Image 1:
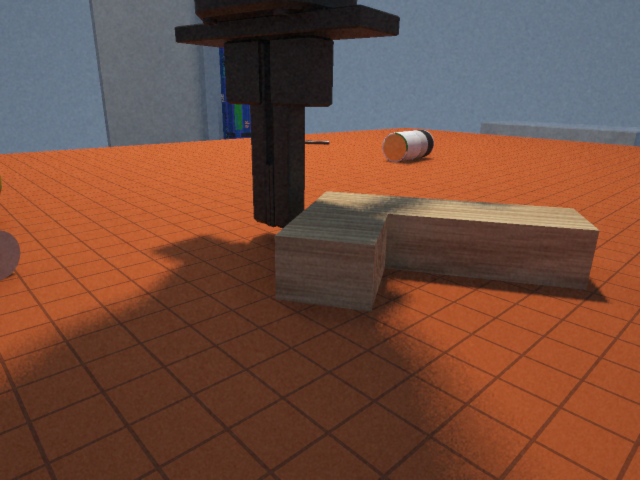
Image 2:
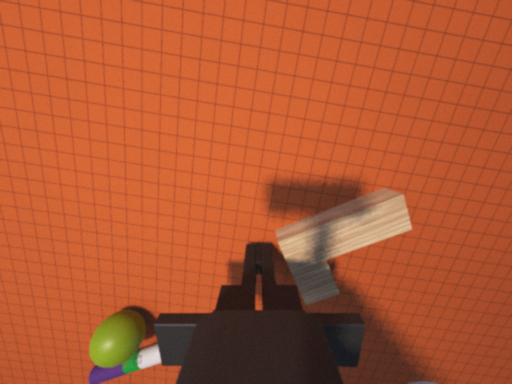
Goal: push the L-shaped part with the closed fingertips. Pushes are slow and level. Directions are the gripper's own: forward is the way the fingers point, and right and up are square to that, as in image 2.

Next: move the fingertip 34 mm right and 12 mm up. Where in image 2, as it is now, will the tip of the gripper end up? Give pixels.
(300, 235)

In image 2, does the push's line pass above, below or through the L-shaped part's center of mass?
Above it

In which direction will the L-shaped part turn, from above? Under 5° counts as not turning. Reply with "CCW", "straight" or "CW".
CW

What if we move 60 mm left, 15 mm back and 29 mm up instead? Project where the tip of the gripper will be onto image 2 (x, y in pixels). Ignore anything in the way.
(175, 223)

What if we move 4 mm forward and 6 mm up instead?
(258, 239)

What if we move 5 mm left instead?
(252, 248)
